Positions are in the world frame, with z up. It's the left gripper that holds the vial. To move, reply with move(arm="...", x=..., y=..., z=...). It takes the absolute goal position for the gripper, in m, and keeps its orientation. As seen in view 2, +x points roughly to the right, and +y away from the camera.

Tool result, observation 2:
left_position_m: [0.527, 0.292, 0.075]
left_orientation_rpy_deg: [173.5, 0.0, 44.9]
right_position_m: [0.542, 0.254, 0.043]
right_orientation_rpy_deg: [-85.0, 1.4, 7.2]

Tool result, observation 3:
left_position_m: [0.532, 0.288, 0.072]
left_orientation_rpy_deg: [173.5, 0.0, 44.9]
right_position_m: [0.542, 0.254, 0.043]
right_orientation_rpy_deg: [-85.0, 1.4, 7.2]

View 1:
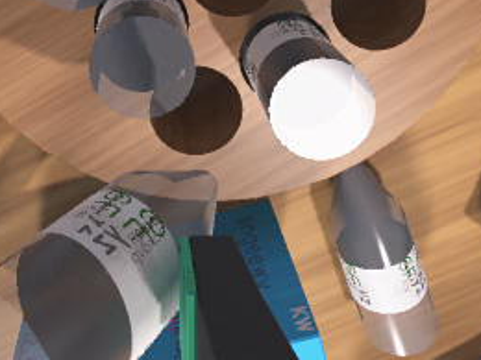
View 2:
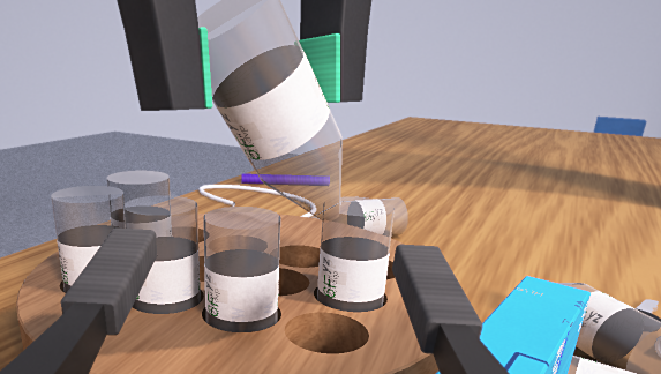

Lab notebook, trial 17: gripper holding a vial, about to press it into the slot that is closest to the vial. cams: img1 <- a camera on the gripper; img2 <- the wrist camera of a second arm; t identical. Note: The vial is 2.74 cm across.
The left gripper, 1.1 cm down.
move(arm="left", x=0.532, y=0.288, z=0.061)
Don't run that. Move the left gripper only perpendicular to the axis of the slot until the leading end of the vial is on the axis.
move(arm="left", x=0.534, y=0.289, z=0.072)
